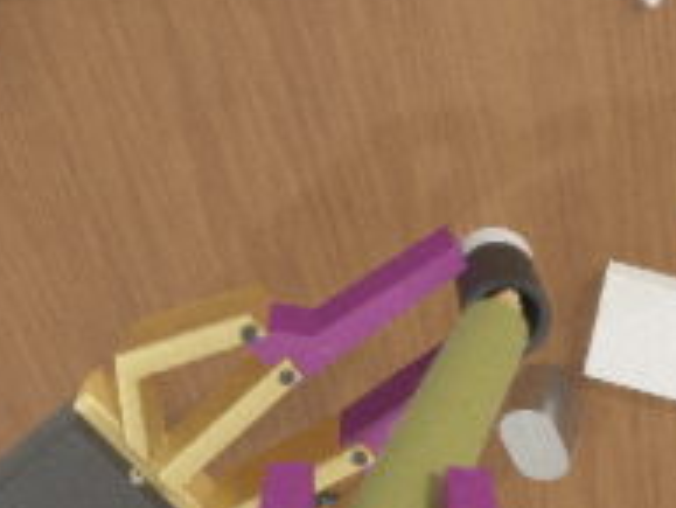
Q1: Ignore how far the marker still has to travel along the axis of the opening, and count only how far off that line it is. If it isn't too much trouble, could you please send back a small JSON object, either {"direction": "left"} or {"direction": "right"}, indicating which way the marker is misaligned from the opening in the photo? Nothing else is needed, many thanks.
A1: {"direction": "right"}
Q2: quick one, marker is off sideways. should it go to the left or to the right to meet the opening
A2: to the left
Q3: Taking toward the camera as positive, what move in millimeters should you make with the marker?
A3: -7.0 mm
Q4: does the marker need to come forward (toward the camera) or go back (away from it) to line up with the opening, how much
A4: back, 7.0 mm
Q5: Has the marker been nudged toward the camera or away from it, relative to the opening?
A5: Toward it
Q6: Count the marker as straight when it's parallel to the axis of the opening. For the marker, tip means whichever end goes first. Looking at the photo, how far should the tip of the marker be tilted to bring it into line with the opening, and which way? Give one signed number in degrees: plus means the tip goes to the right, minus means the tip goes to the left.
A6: -16.3°
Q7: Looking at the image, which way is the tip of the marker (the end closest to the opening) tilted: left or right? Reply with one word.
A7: right
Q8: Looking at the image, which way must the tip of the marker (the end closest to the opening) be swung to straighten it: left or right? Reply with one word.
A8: left
